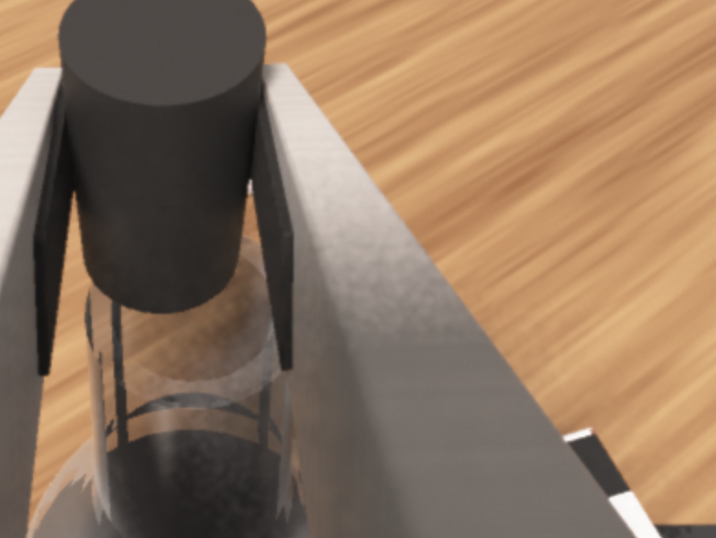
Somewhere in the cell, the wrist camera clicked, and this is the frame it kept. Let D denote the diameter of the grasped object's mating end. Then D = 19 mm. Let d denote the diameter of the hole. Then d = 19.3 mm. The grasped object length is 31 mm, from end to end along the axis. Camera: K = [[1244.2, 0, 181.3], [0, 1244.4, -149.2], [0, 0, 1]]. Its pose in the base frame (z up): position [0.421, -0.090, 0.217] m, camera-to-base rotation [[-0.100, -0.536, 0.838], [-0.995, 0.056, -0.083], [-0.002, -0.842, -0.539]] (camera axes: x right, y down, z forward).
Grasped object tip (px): [161, 247]
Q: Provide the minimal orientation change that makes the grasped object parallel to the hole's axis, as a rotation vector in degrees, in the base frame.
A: [-1, 0, 0]
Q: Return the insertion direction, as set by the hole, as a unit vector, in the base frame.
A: [0.00, 0.00, -1.00]
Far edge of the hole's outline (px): [191, 242]
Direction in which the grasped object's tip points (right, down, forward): [-0.01, 0.84, 0.54]
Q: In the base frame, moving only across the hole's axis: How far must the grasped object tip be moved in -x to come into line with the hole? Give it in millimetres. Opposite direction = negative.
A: -1.8
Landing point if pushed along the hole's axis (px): [162, 323]
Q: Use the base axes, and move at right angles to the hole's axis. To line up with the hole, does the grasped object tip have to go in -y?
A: Yes
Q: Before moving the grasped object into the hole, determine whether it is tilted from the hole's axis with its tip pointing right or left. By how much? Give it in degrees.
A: Left, 1°
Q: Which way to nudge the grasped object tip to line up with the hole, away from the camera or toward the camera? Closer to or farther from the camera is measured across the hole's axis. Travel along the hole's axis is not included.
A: Away
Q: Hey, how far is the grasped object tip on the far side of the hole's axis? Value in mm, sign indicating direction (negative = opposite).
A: -2.1
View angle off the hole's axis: 37°
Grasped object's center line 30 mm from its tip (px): [162, 39]
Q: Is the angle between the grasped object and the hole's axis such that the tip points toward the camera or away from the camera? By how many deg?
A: 0°
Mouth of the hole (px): [193, 307]
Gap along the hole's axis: 13.2 mm
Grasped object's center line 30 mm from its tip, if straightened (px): [157, 39]
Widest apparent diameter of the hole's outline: 164 px
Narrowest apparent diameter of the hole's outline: 139 px
